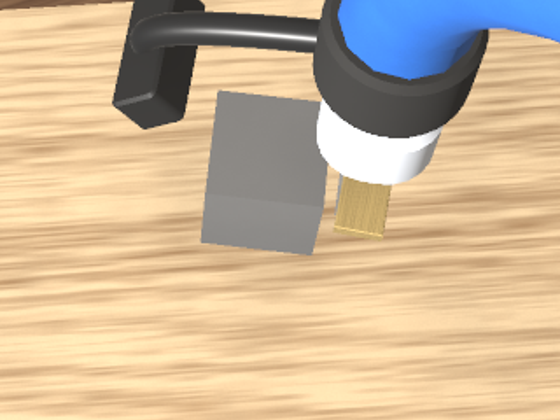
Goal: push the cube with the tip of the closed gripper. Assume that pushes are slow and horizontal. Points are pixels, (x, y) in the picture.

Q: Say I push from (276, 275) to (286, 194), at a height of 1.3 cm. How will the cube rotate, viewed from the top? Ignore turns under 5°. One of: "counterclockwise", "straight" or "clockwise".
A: counterclockwise
